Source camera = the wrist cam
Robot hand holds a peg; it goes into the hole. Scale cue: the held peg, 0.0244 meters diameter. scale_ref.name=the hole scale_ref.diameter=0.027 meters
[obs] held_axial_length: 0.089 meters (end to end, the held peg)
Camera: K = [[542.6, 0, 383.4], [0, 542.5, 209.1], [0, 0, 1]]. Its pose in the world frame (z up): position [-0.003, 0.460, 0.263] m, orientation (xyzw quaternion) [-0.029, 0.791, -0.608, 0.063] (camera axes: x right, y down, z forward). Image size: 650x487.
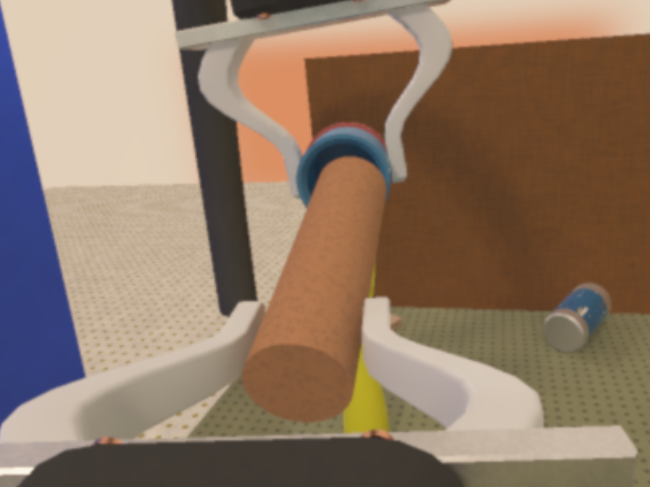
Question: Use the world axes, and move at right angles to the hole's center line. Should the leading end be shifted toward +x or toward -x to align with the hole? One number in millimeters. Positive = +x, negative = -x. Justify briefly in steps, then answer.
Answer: Move to the right ≈ -3.3 mm, along [-0.99, -0.12, -0.06]
Move toward the bottom of the picture ≈ -1.7 mm, along [0.06, 0.02, -1.00]
x: -3.3 × -0.99 + -1.7 × 0.06 = 3.2 mm
Answer: 3.2
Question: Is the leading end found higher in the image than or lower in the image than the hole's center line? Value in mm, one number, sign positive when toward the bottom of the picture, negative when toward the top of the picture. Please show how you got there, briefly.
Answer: Leading end at (352, 188), hole at (343, 181)
Gap along the axis ≈ 3.8 mm
Pushed straight in, it lands at (352, 185)
Its miss has a component of 4.7 px toward the bottom of the picture
Scale that way ≈ 2.71 px/mm
Offset = 4.7 / 2.71 = 1.7 mm
Answer: 1.7
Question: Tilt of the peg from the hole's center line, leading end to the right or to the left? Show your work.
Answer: Leading end at (352, 188)
50 mm back along its center line: (328, 274)
If it were straight, that would be at (341, 226)
The difference has a component of 14.8 px to the left
At about 3.68 px/mm, that's 14.8 / 3.68 = 4.0 mm
Its back end leans asin(4.0 / 50) = 5° that way, so its leading end points to the right
Answer: Right
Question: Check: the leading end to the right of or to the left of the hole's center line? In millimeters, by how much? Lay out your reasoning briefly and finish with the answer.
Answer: Leading end at (352, 188), hole at (343, 181)
Gap along the axis ≈ 3.8 mm
Pushed straight in, it lands at (352, 185)
Its miss has a component of 9.2 px to the right
Scale that way ≈ 2.76 px/mm
Offset = 9.2 / 2.76 = 3.3 mm
Answer: Right, 3.3 mm
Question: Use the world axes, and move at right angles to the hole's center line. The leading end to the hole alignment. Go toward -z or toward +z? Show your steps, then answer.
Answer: Move to the right ≈ -3.3 mm, along [-0.99, -0.12, -0.06]
Move toward the bottom of the picture ≈ -1.7 mm, along [0.06, 0.02, -1.00]
z: -3.3 × -0.06 + -1.7 × -1.0 = 1.9 mm
Answer: +z
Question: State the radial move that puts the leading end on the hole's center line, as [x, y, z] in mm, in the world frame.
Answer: [3.2, 0.4, 1.9]
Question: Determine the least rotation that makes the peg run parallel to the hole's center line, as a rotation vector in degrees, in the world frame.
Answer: [16, 2, 6]
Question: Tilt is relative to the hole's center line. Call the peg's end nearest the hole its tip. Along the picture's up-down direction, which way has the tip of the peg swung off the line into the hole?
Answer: Upward
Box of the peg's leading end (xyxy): [318, 157, 386, 216]
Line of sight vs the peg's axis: 30°
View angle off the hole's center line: 12°
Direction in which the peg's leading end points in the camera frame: [0.08, -0.51, 0.85]
